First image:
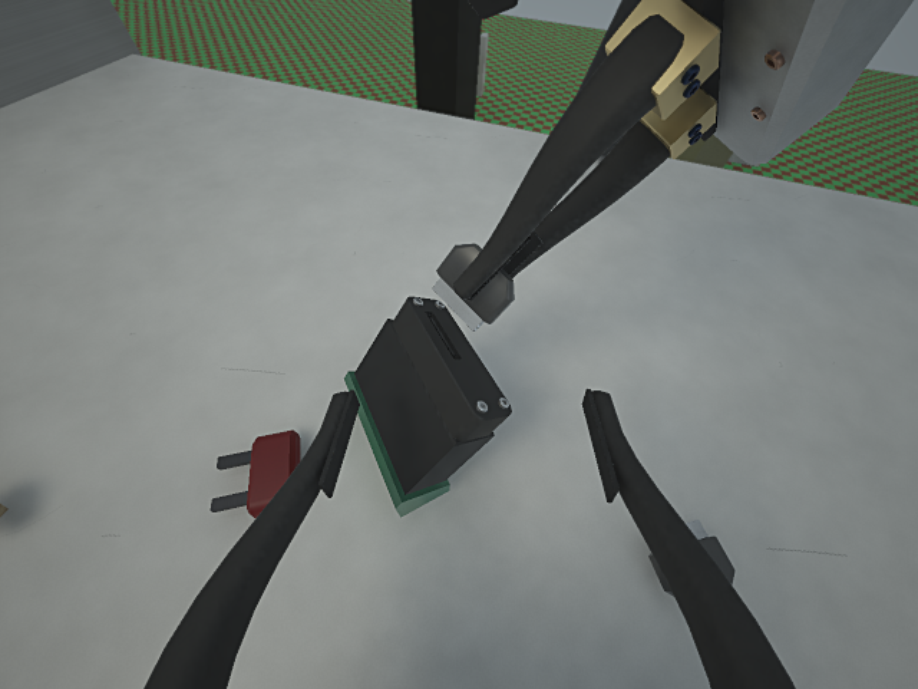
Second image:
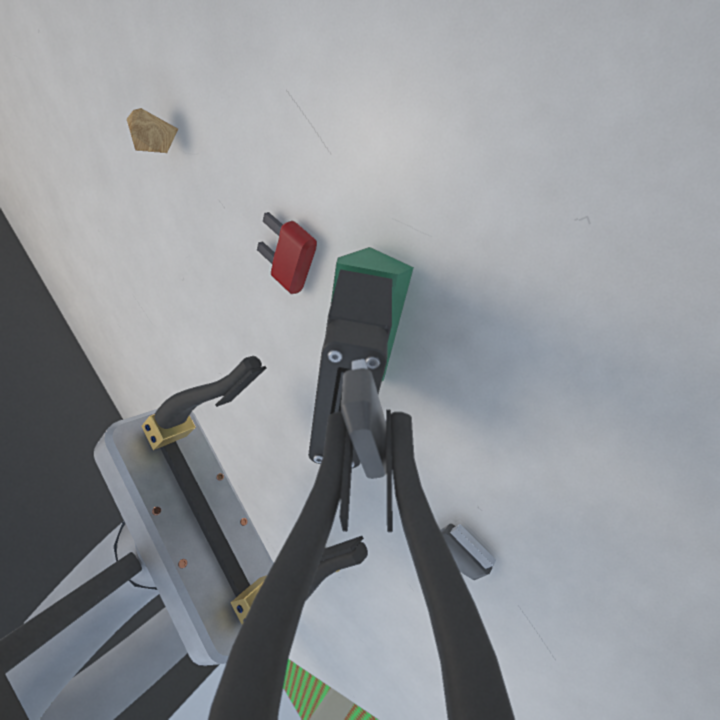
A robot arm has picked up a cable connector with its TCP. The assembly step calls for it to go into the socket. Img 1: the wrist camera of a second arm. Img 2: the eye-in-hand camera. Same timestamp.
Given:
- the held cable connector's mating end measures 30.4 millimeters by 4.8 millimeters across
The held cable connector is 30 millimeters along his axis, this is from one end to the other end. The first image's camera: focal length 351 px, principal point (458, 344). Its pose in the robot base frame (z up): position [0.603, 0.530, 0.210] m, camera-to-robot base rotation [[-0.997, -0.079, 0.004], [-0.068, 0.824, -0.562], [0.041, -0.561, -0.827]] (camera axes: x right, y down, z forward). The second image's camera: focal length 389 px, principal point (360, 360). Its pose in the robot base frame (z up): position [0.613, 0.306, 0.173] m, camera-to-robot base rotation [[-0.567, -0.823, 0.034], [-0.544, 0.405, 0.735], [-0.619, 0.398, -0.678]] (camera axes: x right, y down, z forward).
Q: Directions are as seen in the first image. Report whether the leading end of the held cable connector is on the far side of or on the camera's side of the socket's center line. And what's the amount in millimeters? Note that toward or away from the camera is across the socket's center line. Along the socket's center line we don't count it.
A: Far side, 15.2 mm
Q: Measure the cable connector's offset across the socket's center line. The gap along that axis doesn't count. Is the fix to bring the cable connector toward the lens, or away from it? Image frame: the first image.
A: Toward the lens, 15.2 mm.
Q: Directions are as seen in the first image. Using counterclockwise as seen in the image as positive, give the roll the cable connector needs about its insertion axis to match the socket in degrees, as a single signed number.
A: -23
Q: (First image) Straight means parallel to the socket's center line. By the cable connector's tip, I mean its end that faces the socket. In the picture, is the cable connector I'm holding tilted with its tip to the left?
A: Yes
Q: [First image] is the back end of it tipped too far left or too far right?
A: right
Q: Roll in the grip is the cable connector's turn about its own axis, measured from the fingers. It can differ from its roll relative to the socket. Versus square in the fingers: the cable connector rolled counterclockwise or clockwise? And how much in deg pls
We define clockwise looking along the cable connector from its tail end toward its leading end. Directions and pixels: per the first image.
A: Counterclockwise, 10°
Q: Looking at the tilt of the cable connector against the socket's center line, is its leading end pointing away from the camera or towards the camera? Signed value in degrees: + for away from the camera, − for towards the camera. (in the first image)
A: -2
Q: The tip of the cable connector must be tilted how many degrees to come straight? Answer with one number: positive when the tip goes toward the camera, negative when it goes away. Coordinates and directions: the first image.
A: -2°
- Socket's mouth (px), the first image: (442, 334)
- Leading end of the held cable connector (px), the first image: (454, 309)
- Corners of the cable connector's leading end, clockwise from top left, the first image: (431, 288), (435, 287), (477, 330), (473, 332)
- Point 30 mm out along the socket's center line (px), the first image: (479, 286)
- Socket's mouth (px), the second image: (339, 396)
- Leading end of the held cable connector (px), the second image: (367, 390)
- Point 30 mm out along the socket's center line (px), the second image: (329, 454)
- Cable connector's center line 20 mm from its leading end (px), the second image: (368, 430)
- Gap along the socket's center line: 6.5 mm
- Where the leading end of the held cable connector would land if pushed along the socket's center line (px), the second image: (368, 379)
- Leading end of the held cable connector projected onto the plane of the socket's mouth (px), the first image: (447, 318)
